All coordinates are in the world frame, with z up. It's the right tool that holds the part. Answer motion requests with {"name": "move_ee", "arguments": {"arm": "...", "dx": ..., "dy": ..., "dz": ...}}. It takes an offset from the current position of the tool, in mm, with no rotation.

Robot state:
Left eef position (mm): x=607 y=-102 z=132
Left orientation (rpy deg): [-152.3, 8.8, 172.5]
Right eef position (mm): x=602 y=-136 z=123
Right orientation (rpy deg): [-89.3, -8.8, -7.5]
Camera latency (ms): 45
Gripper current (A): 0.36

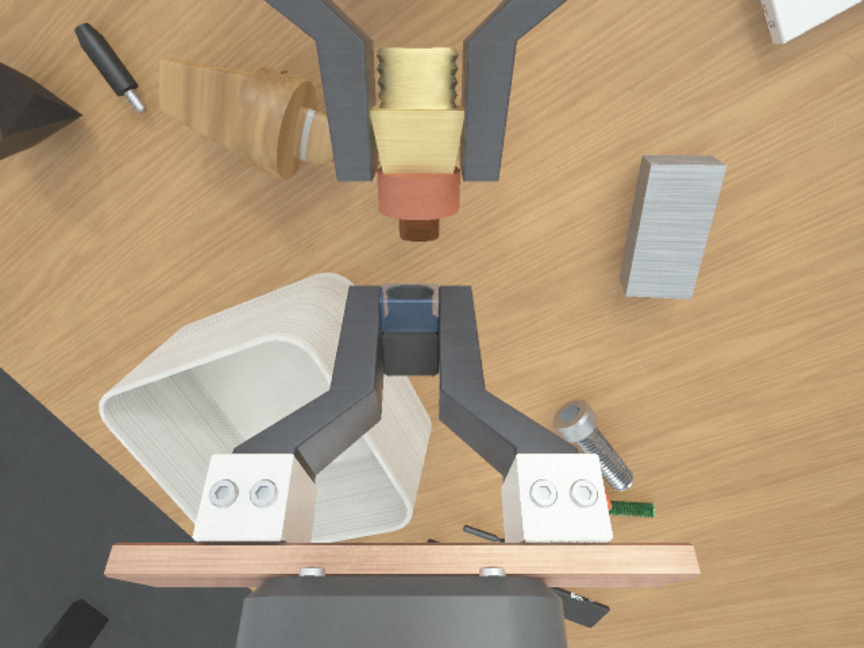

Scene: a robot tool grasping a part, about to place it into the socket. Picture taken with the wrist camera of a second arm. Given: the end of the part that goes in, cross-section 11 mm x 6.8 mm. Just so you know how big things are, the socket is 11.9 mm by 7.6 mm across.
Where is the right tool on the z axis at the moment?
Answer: 123

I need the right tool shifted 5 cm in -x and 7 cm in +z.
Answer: {"name": "move_ee", "arguments": {"arm": "right", "dx": -50, "dy": 0, "dz": 70}}
